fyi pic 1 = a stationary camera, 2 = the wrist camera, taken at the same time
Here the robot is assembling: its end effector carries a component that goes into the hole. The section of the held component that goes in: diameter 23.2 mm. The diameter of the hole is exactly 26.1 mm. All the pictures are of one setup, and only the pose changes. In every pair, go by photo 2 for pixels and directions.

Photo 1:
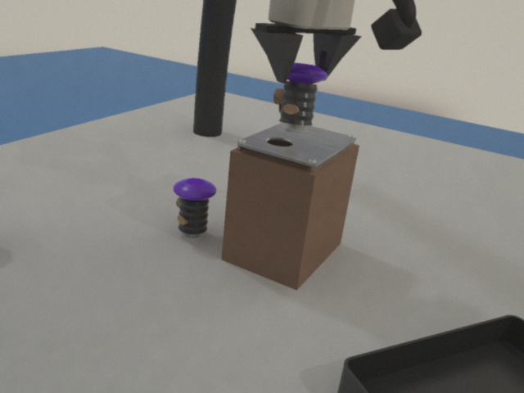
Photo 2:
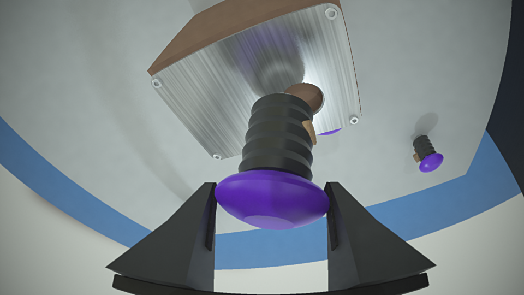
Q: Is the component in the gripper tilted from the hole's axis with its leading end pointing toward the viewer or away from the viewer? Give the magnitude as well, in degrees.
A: 6° toward
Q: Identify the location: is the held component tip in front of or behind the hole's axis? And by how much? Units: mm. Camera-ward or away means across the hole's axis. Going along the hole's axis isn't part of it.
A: 8.0 mm in front
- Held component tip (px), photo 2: (283, 105)
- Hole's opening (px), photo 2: (302, 101)

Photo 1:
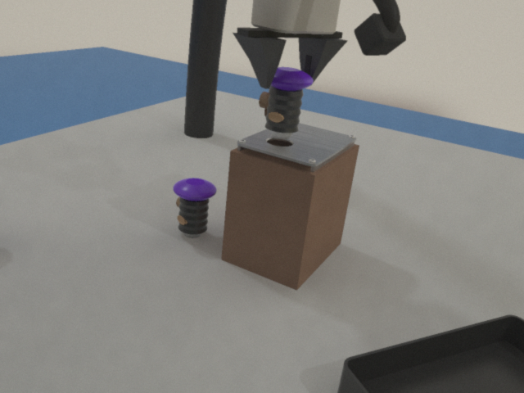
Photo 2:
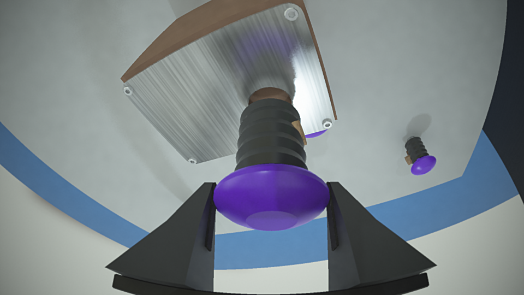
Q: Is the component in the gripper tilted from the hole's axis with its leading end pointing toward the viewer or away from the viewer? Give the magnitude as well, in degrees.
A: 0°
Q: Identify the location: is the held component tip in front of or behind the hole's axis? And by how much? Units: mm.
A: 0.0 mm
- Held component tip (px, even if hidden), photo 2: (270, 112)
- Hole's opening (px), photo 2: (270, 106)

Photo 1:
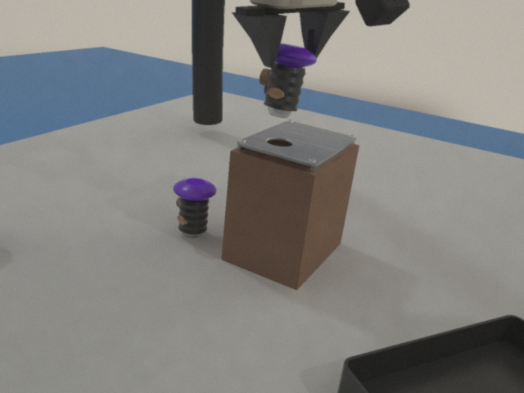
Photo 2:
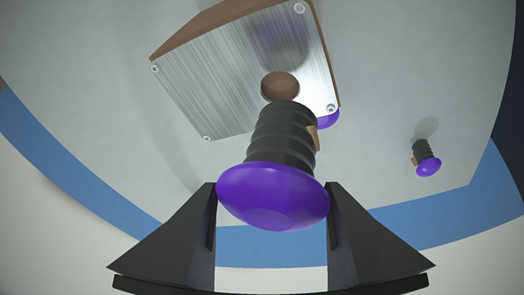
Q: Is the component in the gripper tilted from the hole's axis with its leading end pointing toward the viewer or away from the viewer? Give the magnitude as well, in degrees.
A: 1° away
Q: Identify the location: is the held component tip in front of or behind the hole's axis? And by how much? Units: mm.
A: 1.0 mm in front
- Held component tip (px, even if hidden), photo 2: (289, 114)
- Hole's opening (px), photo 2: (279, 89)
